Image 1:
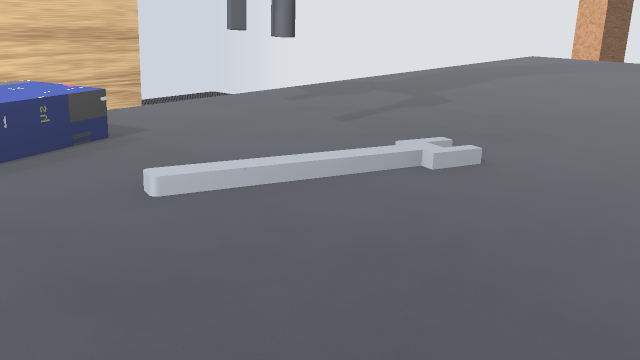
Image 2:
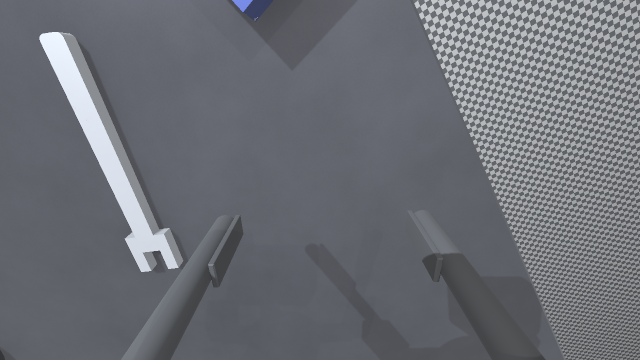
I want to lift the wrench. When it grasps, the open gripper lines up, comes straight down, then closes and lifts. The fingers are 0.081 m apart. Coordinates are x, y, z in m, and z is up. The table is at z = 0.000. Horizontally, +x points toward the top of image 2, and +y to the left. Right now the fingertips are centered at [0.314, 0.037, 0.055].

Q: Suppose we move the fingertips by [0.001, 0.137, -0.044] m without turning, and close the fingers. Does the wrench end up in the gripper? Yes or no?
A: No

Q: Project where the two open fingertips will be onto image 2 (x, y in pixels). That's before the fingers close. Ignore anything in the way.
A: [47, 186] and [172, 183]

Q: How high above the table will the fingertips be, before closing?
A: 0.012 m

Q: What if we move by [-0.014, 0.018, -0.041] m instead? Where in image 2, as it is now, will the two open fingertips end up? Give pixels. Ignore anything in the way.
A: [233, 208] and [356, 205]

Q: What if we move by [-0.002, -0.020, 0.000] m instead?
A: [282, 228] and [445, 223]
